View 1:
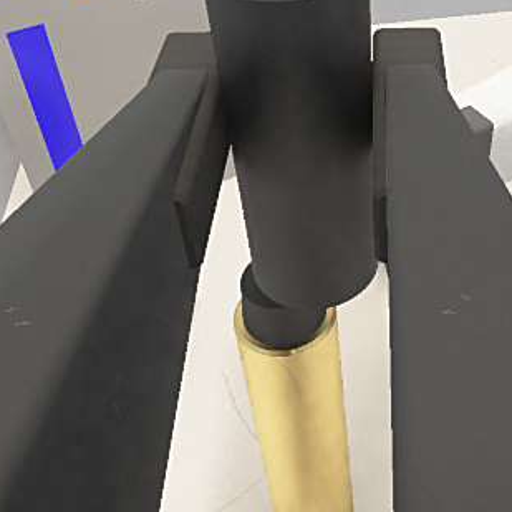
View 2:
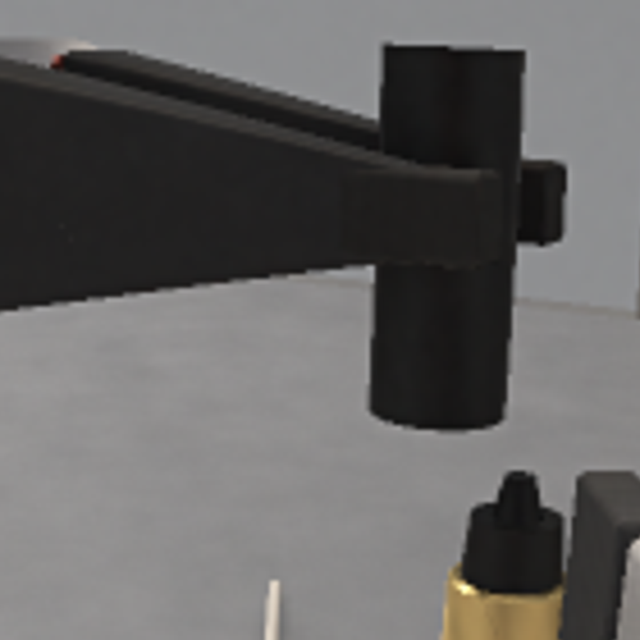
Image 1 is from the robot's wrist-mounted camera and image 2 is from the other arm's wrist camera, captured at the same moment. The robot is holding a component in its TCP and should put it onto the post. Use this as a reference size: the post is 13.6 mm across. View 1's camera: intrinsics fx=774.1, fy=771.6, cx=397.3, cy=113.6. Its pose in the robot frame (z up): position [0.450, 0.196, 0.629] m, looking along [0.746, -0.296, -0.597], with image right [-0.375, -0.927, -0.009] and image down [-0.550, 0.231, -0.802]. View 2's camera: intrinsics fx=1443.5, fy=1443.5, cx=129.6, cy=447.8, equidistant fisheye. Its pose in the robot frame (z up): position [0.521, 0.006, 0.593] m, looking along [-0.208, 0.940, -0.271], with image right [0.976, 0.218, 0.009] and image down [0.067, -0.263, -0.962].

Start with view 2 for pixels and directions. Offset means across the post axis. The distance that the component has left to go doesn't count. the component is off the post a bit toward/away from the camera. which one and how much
toward, 4 mm
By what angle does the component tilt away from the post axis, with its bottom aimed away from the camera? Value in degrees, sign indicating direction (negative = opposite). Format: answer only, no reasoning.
0
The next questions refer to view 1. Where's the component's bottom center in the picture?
(316, 261)
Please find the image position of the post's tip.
(276, 253)
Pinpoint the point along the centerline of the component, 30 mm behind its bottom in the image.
(297, 79)
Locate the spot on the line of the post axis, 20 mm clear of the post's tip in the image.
(261, 152)
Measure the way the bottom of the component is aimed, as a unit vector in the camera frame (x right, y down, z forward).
[0.01, 0.80, 0.60]
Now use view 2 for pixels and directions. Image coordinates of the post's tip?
(520, 475)
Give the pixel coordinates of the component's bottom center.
(436, 414)
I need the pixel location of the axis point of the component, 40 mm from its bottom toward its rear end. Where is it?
(452, 86)
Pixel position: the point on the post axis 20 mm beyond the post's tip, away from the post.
(532, 319)
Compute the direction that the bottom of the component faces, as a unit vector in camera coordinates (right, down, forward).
[-0.01, 0.96, 0.27]
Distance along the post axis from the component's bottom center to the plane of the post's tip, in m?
0.008 m
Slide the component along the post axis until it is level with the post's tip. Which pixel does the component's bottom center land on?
(432, 477)
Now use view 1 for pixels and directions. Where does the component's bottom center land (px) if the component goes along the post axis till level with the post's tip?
(320, 301)
